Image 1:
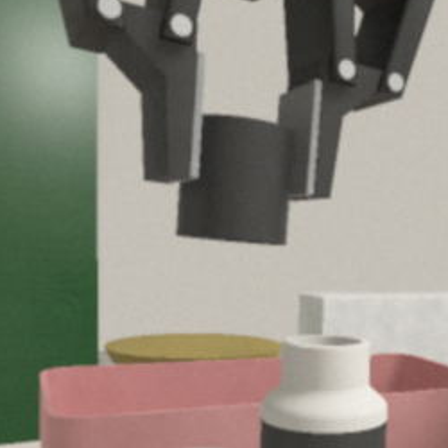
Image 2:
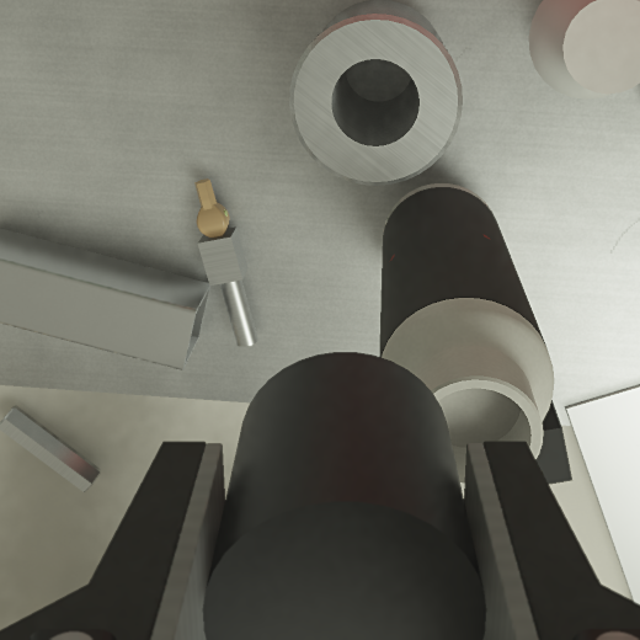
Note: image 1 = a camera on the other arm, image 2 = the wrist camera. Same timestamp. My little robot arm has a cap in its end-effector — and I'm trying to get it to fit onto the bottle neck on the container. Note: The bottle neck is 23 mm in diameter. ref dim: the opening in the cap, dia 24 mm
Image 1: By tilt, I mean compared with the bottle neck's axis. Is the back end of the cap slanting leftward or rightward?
It slants rightward.
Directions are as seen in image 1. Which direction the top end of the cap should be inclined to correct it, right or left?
It should be inclined to the left.
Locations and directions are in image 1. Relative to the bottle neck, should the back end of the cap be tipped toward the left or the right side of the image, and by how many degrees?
Toward the left side, 3 degrees
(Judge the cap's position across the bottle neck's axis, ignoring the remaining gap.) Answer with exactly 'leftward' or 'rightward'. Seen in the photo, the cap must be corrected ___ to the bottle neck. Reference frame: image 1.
rightward
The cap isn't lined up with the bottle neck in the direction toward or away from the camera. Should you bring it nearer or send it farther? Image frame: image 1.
Nearer
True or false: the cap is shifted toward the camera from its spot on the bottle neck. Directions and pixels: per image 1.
False
